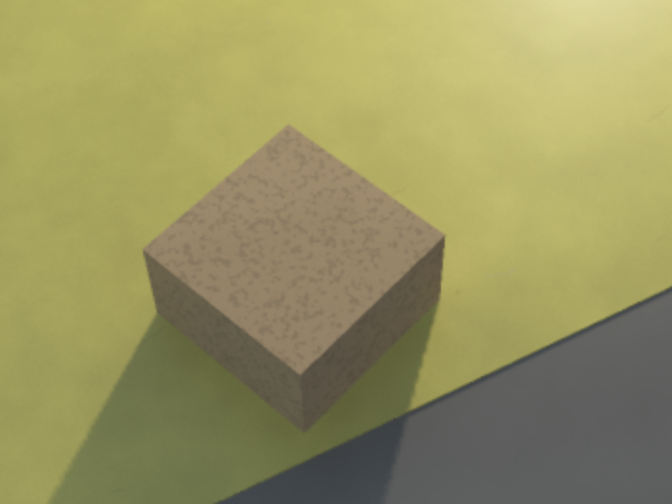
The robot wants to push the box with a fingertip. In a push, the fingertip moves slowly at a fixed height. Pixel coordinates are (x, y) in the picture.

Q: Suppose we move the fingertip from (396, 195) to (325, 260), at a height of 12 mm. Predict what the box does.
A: It slides along with almost no turn.
